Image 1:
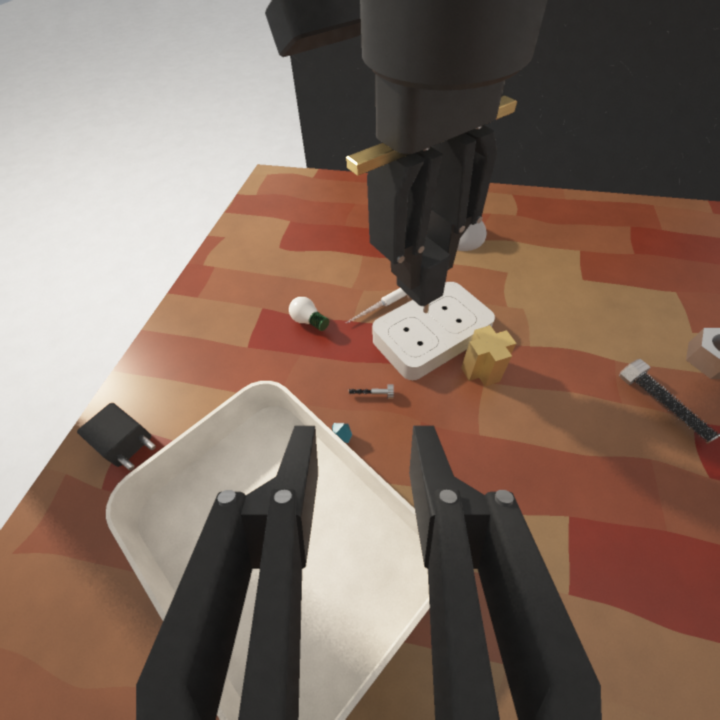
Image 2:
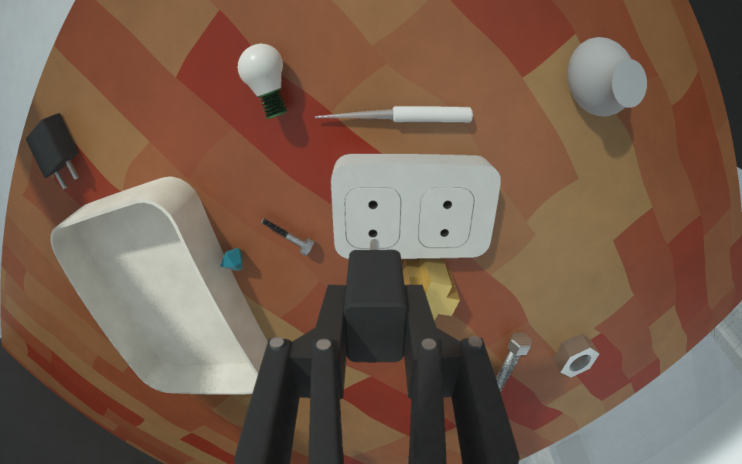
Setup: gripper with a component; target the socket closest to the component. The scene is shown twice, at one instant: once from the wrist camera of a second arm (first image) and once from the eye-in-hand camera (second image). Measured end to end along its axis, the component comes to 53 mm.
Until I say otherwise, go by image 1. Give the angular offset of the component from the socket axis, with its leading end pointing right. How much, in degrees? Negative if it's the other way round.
0.6
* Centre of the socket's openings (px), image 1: (413, 336)
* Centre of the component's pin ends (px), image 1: (417, 304)
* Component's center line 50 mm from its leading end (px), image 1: (423, 253)
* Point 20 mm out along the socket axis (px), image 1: (414, 320)
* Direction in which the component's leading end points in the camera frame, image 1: [0.05, 0.58, 0.81]
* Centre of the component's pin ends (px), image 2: (374, 258)
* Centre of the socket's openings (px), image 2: (372, 219)
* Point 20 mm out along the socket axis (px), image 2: (373, 236)
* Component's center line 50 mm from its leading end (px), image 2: (375, 331)
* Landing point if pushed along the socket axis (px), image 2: (373, 220)
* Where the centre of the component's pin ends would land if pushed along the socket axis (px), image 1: (413, 337)
